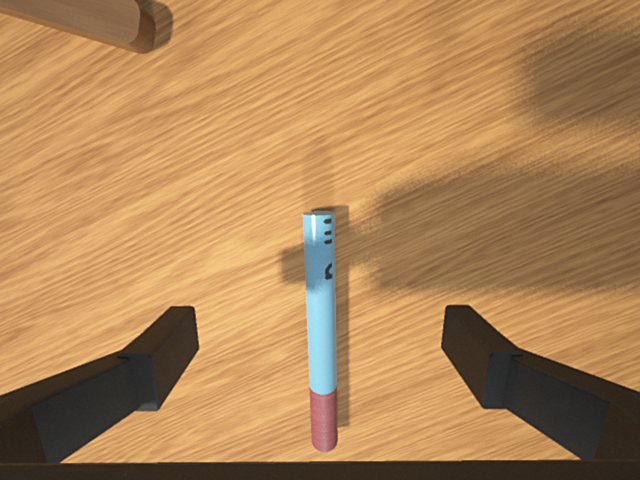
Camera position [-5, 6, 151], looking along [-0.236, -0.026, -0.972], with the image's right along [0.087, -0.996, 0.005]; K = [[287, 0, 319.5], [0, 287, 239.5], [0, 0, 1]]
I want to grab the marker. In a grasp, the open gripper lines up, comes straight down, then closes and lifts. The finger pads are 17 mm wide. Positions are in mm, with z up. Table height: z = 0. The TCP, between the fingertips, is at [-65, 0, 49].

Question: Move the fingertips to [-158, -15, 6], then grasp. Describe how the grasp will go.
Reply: It's held firmly, and lifts cleanly.
